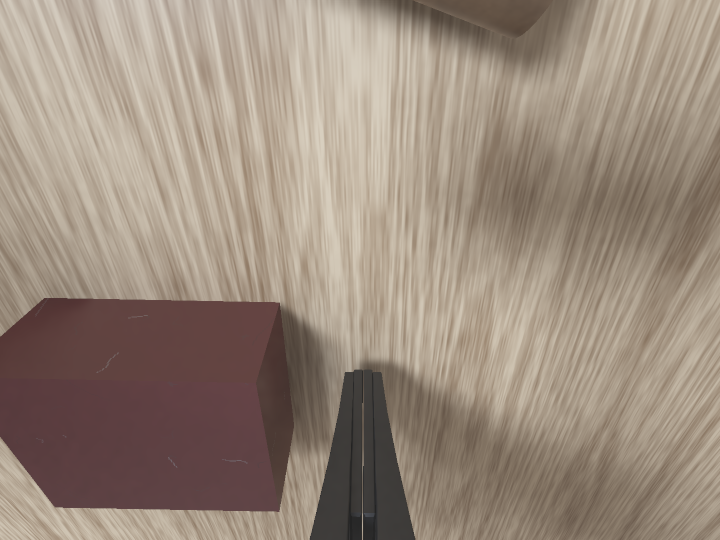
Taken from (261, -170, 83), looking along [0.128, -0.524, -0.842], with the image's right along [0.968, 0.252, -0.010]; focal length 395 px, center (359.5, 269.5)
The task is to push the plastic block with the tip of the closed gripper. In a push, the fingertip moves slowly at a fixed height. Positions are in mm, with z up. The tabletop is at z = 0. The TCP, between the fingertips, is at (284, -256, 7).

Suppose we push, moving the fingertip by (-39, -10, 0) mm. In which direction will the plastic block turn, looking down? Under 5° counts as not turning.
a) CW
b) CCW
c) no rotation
c
